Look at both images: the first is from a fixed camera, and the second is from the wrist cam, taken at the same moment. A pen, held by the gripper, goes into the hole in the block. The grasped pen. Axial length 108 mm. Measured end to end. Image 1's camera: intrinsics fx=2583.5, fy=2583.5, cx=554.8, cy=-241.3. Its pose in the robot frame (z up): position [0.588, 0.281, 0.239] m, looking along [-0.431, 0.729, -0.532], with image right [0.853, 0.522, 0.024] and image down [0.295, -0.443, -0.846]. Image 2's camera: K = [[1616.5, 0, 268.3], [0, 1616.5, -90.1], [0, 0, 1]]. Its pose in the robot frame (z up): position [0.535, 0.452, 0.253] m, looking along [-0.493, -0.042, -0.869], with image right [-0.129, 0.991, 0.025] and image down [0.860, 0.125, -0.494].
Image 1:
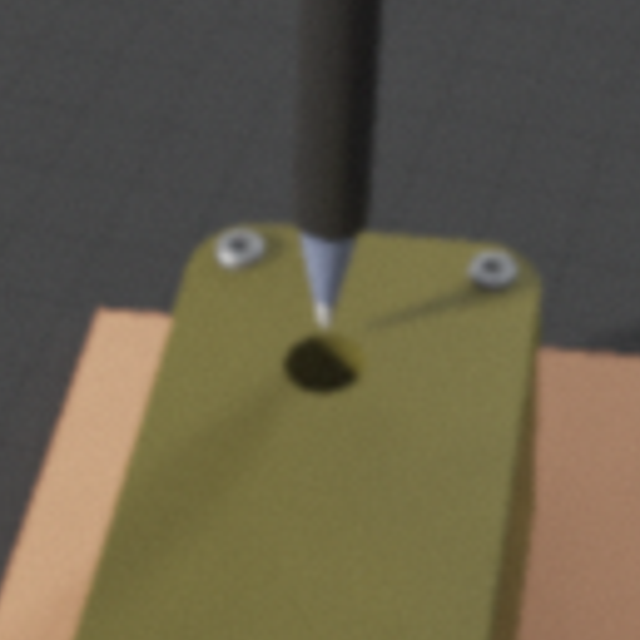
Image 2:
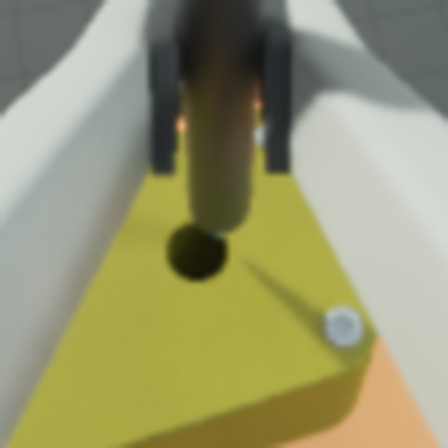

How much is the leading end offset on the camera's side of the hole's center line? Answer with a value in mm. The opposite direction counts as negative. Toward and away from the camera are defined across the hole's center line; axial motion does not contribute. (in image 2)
-1.3

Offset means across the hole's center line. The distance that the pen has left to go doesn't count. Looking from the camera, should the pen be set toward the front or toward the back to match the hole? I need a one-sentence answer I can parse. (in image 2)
It should be set toward the front.

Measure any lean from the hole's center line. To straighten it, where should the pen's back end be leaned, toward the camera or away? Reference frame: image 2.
It should be leaned away from the camera.

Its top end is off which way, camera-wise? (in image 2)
Toward the camera.

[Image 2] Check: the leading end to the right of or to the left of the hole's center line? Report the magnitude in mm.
right, 3.0 mm

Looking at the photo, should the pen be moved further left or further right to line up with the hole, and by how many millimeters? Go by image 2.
Further left, 3.0 mm

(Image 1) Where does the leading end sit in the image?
(325, 325)

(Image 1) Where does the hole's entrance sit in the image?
(324, 363)

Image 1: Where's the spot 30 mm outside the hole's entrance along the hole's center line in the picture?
(317, 145)

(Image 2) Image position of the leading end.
(219, 235)

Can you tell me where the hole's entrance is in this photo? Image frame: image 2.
(197, 250)

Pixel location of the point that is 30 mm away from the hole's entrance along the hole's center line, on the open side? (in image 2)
(194, 172)

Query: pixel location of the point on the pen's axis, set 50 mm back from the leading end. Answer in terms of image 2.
(220, 115)

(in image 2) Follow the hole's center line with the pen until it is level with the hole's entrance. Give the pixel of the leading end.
(219, 240)

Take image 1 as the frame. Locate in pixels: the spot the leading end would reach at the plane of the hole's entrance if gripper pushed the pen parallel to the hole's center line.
(326, 341)

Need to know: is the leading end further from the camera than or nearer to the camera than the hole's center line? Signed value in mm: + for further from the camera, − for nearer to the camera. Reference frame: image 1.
3.2

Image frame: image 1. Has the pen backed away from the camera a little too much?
Yes

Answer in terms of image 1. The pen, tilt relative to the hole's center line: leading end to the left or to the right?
left

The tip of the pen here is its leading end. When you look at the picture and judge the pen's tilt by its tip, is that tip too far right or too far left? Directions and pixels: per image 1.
The tip is too far left.
